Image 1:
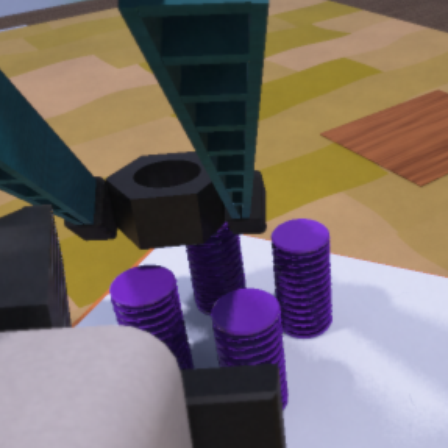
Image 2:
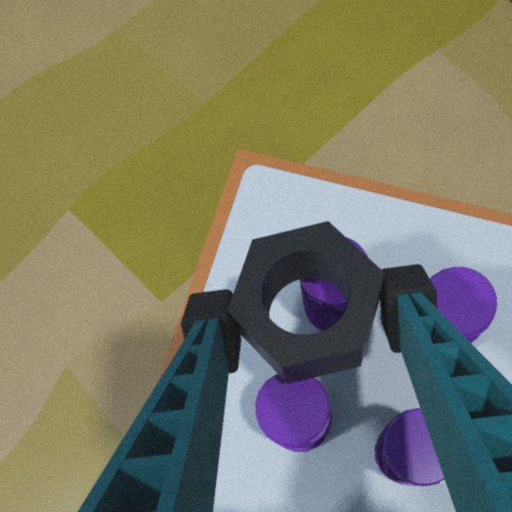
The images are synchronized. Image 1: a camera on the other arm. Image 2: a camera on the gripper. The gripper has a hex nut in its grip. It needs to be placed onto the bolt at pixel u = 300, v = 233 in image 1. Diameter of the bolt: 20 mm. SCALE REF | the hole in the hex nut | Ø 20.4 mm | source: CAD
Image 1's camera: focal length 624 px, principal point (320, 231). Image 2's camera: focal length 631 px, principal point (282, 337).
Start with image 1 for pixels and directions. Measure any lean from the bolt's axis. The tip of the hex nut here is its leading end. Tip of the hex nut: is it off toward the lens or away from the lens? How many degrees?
Toward the lens, 4.2°
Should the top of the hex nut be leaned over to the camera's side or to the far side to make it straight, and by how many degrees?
To the camera's side, 4.2 degrees.
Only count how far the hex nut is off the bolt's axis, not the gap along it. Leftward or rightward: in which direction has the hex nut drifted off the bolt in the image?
Leftward
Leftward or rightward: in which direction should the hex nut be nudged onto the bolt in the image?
Rightward
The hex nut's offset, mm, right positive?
-39.2 mm
